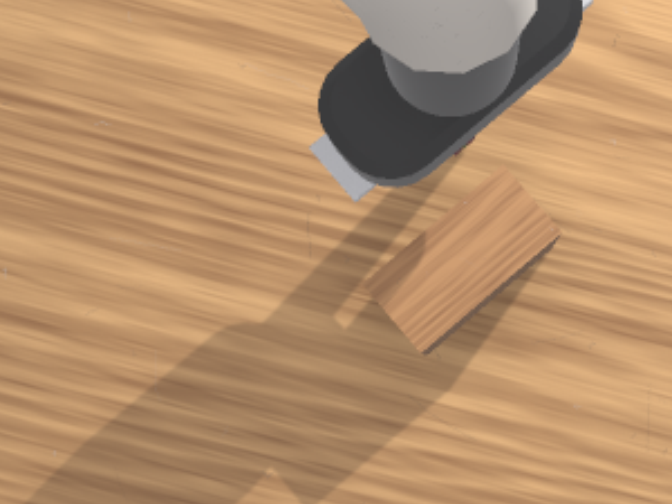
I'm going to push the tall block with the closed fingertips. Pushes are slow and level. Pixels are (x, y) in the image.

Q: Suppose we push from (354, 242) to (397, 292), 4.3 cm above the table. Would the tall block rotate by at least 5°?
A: Yes.
